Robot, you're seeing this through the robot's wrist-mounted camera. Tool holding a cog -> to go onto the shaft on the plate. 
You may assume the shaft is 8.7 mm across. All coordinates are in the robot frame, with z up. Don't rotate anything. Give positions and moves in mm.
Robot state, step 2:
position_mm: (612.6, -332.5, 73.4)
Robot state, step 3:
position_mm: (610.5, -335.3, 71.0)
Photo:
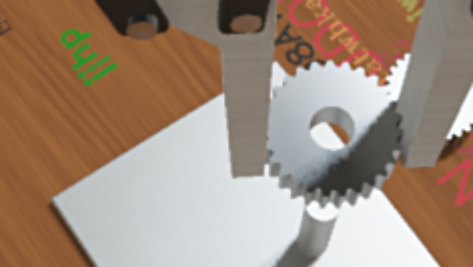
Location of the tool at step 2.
(612.6, -332.5, 73.4)

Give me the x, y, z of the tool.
(610.5, -335.3, 71.0)
